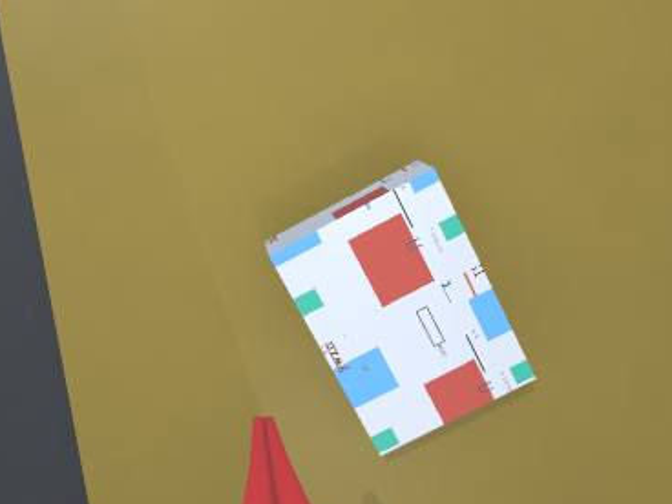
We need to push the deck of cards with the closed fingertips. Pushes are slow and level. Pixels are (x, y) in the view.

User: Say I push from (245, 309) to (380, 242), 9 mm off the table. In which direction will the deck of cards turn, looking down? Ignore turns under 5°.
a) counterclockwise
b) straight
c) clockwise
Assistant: c
